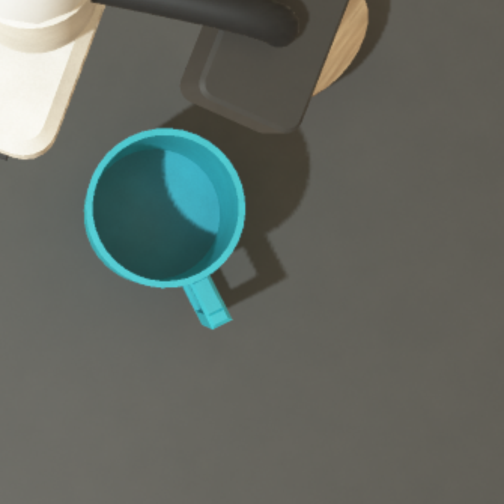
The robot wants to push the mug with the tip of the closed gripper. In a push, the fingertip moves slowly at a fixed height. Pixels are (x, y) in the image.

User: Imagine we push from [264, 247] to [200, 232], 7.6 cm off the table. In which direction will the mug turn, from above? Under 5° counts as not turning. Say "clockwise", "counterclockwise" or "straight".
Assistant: straight
